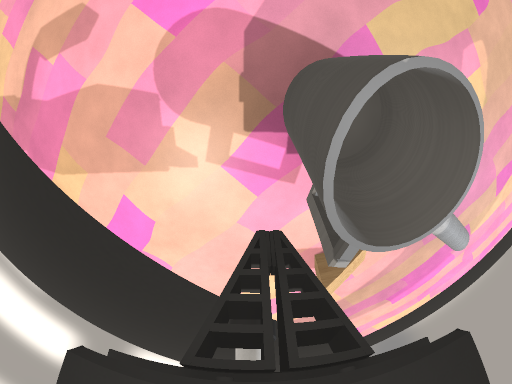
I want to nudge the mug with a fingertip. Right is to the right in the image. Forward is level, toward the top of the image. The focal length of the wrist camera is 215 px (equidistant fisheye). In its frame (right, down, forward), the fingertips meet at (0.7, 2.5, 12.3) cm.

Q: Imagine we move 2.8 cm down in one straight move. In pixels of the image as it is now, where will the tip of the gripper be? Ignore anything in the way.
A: (266, 207)

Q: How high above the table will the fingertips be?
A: 3.7 cm

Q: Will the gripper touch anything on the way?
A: No.
